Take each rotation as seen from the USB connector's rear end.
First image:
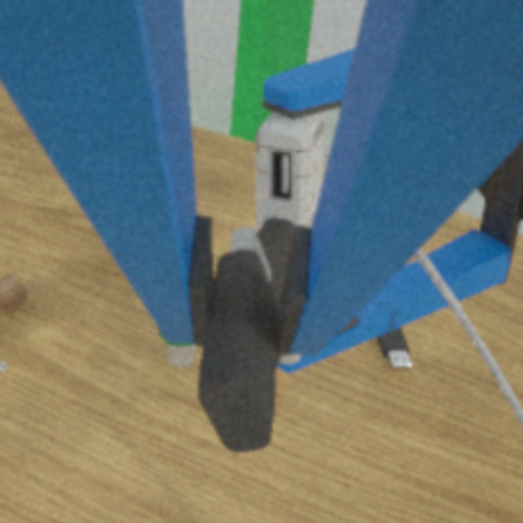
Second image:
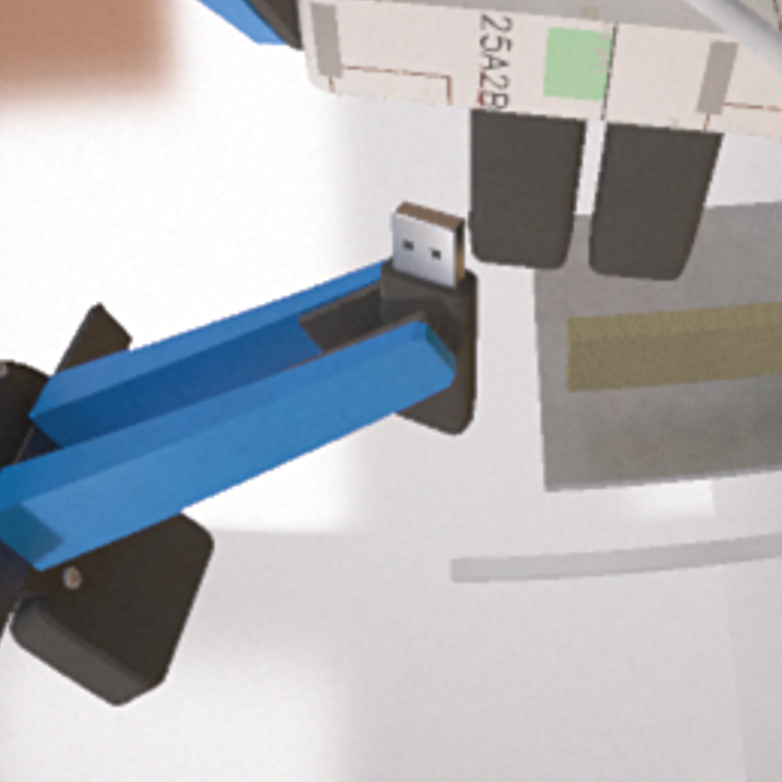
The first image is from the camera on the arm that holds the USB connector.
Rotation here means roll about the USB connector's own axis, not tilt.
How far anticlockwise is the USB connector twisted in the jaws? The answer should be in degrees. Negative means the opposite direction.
24
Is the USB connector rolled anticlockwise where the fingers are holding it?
yes
